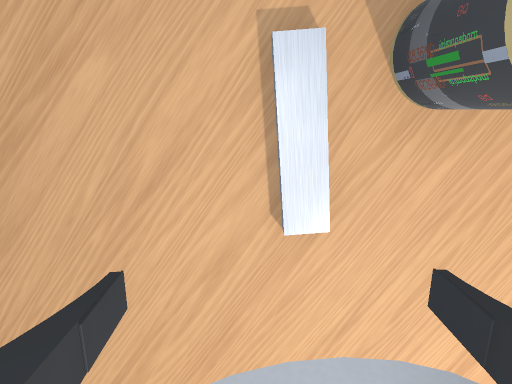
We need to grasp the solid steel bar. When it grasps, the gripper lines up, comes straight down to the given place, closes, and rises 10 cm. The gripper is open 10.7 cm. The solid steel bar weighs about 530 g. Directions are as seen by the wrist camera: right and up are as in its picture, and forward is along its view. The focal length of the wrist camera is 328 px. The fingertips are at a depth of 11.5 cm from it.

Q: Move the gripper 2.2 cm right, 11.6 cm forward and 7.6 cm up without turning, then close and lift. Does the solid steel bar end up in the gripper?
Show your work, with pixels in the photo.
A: Open fingertips: [222, 132] and [373, 132]
Their height above the table: 0.6 cm
Way in: clear.
The fingers overlap it by 0.9 cm from their tips.
Width at the pads: 3.4 cm
Once gripped, the pads press on it head-on.
Weight: about 530 g
Center of mass: [301, 138], 0.4 cm horizontally from the middle of where it's gripped
The pads can hold that.
Answer: Yes

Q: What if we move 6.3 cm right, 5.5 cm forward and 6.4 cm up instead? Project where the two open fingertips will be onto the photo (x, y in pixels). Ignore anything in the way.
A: [289, 134] and [494, 134]

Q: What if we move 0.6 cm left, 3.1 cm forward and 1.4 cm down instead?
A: [138, 300] and [379, 298]

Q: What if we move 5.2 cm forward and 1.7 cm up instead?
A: [166, 226] and [375, 225]

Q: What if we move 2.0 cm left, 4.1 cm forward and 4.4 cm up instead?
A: [118, 170] and [342, 170]
